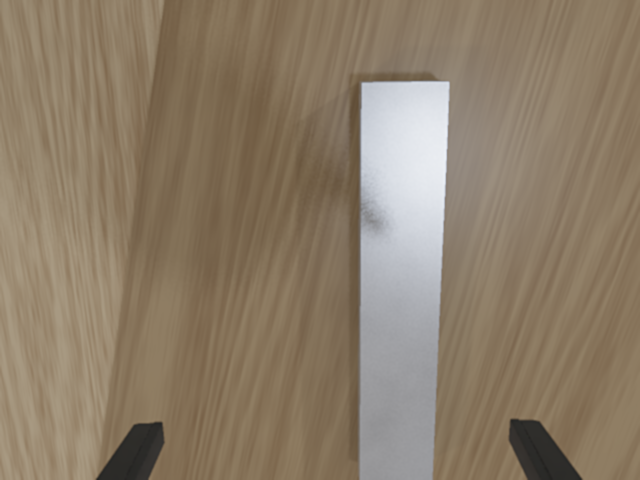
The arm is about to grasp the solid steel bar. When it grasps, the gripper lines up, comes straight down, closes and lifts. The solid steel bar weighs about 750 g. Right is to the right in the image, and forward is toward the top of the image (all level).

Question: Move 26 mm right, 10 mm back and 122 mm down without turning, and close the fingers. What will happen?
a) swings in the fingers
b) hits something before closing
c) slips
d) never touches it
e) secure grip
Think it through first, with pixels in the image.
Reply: Open fingertips: [311, 280] and [487, 277]
Their height above the table: 5 mm
Way in: clear.
The fingers overlap it by 14 mm from their tips.
Width at the pads: 29 mm
Once gripped, the pads press on it head-on.
Weight: about 750 g
Center of mass: [397, 296], 6 mm horizontally from the middle of where it's gripped
The pads can hold that.
Answer: e

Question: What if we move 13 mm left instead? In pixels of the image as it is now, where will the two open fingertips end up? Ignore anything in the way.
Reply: [99, 430] and [441, 428]

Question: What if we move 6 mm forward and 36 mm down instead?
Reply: [198, 332] and [471, 329]

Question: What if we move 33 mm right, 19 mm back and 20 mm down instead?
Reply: [326, 454] and [617, 452]

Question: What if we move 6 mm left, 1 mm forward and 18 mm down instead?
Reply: [158, 383] and [461, 380]
